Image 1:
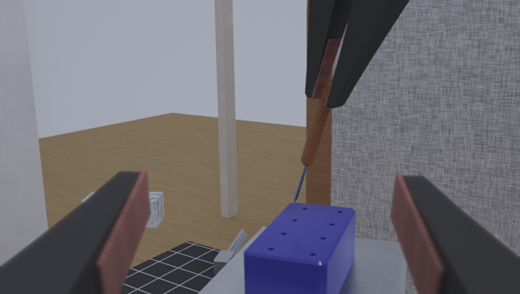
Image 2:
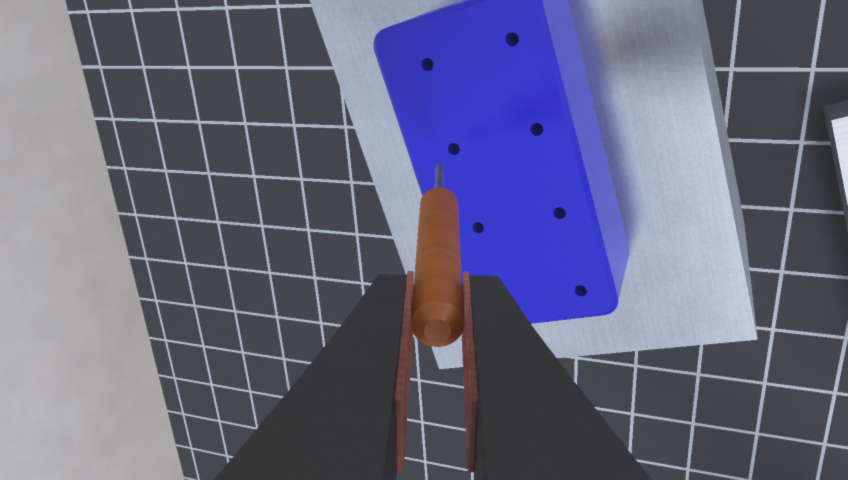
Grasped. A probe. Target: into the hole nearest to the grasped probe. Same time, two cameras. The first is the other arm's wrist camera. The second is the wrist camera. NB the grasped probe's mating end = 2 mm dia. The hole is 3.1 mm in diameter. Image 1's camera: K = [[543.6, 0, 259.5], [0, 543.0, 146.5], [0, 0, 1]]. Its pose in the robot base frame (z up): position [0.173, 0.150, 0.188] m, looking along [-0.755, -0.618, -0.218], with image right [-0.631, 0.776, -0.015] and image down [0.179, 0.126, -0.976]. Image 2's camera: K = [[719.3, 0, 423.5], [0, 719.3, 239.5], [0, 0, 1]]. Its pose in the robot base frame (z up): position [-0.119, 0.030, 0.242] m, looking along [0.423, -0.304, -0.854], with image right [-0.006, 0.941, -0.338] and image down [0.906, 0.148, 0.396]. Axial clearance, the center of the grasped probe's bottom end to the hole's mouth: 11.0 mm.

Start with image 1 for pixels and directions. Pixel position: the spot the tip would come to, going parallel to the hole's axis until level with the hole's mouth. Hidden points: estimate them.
[294, 220]
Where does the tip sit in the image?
[294, 202]
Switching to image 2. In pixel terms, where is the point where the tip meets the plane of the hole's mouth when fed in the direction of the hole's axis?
[453, 149]
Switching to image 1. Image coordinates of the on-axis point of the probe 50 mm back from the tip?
[319, 121]
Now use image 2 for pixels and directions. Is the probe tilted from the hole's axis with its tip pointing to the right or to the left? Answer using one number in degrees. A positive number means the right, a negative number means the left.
-18.3
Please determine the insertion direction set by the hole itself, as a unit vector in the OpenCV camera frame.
[0.34, -0.40, 0.85]
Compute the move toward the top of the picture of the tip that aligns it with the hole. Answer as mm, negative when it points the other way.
+0.2
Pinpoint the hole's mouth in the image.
[453, 149]
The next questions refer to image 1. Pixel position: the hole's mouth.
[294, 220]
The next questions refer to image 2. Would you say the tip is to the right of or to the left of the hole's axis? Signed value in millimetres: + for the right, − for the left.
0.0
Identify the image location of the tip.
[439, 163]
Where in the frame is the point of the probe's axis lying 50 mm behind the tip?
[438, 257]
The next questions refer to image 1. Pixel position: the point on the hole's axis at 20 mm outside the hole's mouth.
[294, 186]
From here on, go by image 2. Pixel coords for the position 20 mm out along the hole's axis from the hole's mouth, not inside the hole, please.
[426, 174]
